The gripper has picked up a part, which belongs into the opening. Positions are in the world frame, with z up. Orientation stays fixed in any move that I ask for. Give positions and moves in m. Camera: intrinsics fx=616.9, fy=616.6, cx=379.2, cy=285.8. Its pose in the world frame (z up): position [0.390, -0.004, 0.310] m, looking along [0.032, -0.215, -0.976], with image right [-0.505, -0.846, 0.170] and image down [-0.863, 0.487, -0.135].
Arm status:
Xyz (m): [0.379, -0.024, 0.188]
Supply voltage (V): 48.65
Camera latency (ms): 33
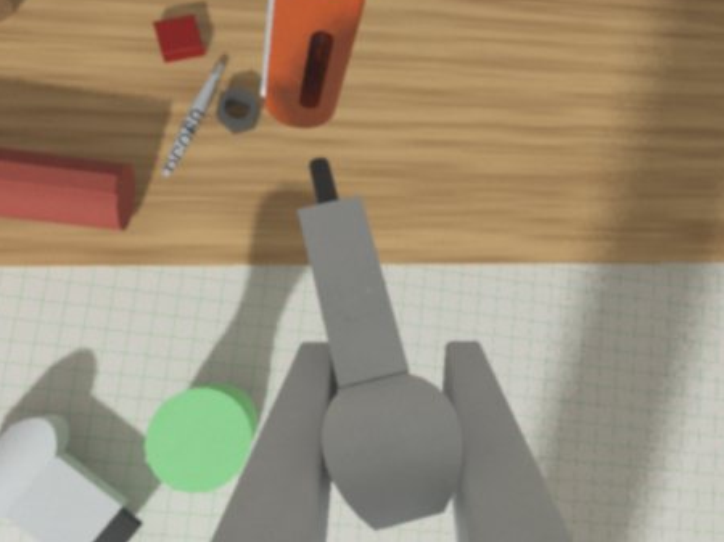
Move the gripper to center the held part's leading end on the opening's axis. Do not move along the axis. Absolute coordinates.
[0.381, -0.021, 0.189]
